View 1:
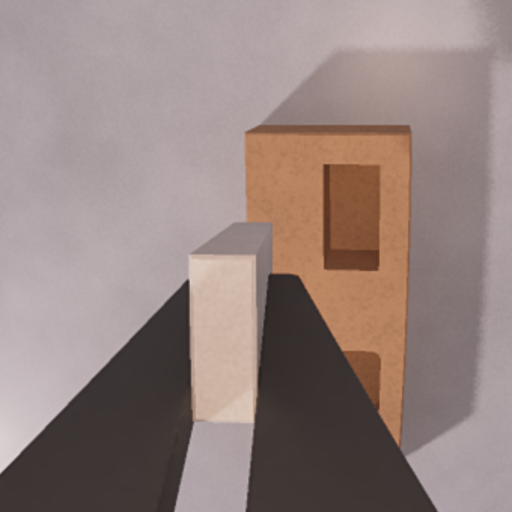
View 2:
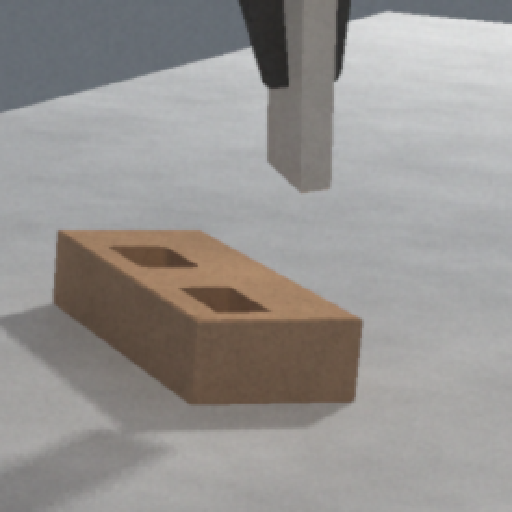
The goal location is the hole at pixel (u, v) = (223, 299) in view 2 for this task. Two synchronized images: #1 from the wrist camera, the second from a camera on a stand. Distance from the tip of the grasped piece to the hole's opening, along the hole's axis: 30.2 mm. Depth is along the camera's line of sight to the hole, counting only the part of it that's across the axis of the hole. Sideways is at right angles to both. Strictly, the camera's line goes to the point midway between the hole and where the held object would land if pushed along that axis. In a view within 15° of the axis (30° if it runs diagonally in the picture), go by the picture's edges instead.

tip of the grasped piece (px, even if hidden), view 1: [253, 271]
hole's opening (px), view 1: [351, 218]
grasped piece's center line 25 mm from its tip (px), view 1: [245, 289]
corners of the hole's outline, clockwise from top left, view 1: [322, 164], [380, 164], [379, 271], [323, 269]
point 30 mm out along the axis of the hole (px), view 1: [342, 251]
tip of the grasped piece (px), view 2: [298, 176]
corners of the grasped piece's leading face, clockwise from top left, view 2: [269, 164], [296, 160], [328, 189], [301, 193]
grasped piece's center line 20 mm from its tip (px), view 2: [300, 101]
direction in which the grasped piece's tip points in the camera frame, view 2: [0.01, 0.88, 0.47]
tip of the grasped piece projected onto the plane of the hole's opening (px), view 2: [288, 294]
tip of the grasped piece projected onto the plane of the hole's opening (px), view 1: [277, 235]
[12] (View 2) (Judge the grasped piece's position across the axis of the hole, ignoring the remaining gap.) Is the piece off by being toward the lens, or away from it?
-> Away from the lens, 12 mm.
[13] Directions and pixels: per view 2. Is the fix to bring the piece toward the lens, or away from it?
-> Toward the lens, 12 mm.
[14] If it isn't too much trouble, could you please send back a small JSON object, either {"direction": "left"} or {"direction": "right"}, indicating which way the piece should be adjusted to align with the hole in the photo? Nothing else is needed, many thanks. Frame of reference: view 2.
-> {"direction": "left"}
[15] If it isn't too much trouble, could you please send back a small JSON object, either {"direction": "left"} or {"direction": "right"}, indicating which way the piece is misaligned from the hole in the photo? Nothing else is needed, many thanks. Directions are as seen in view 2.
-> {"direction": "right"}
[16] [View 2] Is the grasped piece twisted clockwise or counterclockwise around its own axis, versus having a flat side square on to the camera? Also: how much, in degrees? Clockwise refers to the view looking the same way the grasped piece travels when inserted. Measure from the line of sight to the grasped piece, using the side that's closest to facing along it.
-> 23 degrees counterclockwise
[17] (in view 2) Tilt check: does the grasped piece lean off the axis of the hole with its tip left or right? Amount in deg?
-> 4 degrees right
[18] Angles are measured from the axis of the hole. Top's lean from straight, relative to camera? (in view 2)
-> 13° toward the camera.
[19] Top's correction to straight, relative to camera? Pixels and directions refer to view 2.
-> 13° away from the camera.
